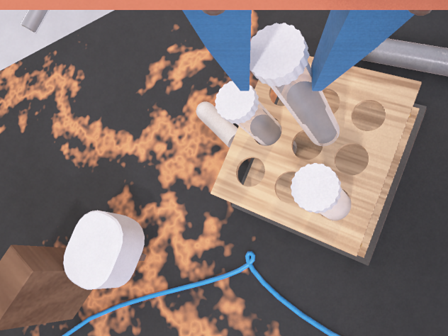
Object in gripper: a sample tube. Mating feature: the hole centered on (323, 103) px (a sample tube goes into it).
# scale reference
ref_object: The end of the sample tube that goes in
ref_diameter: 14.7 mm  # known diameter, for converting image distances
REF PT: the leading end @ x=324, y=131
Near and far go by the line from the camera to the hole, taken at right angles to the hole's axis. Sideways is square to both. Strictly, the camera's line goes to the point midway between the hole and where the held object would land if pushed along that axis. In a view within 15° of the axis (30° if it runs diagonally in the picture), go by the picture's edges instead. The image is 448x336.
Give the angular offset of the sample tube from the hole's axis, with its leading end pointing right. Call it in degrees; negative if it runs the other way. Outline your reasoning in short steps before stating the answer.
Leading end at x=324, y=131
50 mm back along its center line: x=299, y=91
If it were straight, that would be at x=299, y=91
The difference has a component of 0.0 px right
At about 2.8 px/mm, that's 0.0 / 2.8 = 0.0 mm
Its top leans asin(0.0 / 50) = 0° that way
=> 0
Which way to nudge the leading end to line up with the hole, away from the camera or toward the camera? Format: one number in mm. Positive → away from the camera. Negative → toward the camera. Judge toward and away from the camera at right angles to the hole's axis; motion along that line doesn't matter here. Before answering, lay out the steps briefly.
Leading end at x=324, y=131, hole at x=323, y=103
Gap along the axis ≈ 9.1 mm
Pushed straight in, it lands at x=327, y=137
Its miss has a component of 31.9 px toward the camera
Scale that way ≈ 1.86 px/mm
Offset = 31.9 / 1.86 = 17.2 mm
=> 17.2
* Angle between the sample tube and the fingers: 21 degrees
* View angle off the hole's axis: 24 degrees
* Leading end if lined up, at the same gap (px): x=320, y=96
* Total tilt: 0 degrees
